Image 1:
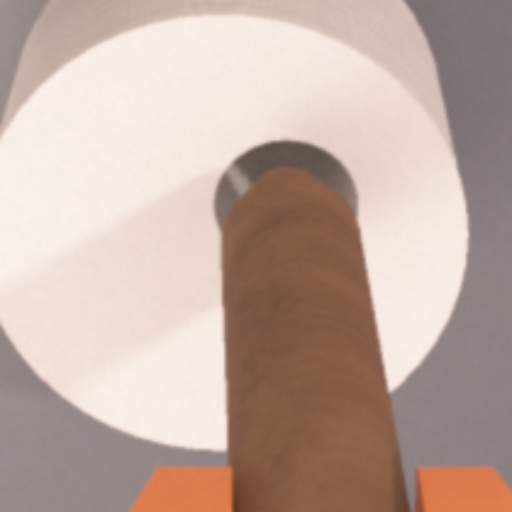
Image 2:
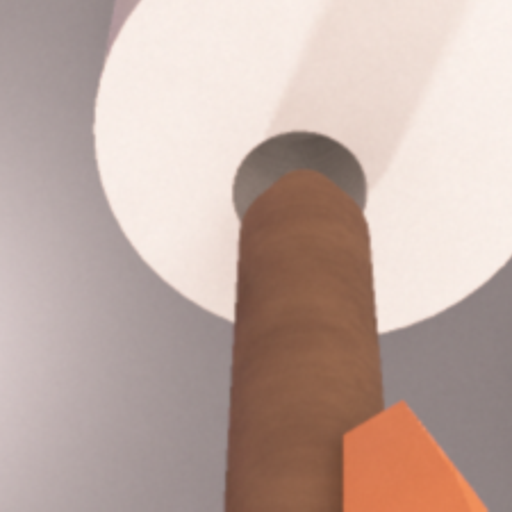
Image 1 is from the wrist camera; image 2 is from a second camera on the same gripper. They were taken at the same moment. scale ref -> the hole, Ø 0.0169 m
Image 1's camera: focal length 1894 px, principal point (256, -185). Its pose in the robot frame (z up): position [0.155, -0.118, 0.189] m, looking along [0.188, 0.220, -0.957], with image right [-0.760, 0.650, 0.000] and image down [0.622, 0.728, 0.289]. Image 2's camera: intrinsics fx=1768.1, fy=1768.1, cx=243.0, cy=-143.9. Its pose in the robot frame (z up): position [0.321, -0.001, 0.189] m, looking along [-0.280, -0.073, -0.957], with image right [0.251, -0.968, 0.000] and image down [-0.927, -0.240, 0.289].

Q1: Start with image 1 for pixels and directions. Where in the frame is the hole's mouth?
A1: (286, 205)
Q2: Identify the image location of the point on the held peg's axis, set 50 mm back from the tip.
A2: (314, 462)
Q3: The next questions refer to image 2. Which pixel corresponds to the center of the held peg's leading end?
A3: (303, 199)
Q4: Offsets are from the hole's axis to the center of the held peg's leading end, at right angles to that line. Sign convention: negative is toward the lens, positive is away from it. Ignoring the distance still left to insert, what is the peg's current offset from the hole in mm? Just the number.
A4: 1
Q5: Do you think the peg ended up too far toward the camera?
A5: No
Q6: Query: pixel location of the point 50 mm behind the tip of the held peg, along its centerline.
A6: (307, 455)
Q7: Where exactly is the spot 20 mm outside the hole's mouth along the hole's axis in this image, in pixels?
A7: (305, 276)
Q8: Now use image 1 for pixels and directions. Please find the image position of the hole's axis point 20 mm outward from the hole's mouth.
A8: (289, 296)
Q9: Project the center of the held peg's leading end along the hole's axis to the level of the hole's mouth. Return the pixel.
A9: (286, 198)
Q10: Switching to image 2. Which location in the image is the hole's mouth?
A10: (299, 193)
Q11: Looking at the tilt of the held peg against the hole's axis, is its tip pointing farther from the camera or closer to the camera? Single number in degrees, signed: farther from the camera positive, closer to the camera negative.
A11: -1.3
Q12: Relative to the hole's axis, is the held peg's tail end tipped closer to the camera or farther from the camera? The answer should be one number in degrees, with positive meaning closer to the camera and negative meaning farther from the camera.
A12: -1.3
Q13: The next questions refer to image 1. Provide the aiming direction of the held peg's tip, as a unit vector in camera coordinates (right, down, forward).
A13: [-0.03, -0.28, 0.96]
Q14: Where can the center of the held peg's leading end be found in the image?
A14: (286, 199)
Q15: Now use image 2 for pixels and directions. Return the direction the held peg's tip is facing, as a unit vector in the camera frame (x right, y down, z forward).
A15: [0.03, -0.31, 0.95]
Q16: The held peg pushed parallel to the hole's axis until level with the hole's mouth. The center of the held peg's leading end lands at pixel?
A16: (303, 198)
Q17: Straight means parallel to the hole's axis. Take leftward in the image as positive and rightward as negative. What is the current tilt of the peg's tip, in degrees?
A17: -1.5°
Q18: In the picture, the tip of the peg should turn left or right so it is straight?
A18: left
